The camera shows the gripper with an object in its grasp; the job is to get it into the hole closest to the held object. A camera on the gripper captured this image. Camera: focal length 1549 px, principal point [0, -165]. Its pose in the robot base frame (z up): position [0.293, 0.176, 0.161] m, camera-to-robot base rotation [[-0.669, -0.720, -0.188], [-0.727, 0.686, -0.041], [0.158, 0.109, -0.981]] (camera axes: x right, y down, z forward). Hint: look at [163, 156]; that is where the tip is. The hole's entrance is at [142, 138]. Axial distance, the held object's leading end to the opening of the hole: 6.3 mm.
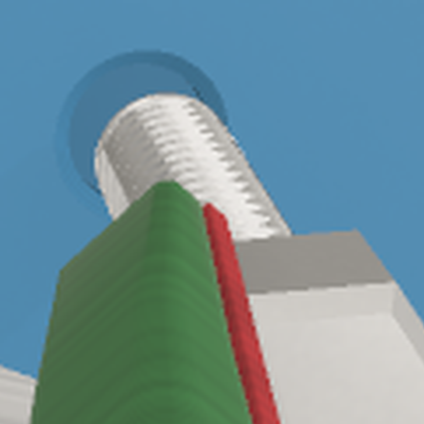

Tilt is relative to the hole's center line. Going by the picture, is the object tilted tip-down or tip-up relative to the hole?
tip-up
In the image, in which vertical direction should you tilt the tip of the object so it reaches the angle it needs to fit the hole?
Down
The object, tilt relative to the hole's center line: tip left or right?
right
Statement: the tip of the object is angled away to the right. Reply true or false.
true
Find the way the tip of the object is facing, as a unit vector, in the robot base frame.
[-0.01, -0.10, -1.00]
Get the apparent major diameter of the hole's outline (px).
145
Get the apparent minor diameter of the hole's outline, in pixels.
136
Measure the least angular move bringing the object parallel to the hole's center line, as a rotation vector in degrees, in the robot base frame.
[6, 0, 0]
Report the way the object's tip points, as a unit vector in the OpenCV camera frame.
[-0.08, -0.17, 0.98]
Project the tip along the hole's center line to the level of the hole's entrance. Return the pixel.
[144, 134]
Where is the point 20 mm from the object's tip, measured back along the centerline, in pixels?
[214, 259]
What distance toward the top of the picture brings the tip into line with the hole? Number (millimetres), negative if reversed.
-0.4
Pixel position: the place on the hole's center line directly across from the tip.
[160, 160]
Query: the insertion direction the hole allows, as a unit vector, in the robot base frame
[0.00, 0.00, -1.00]
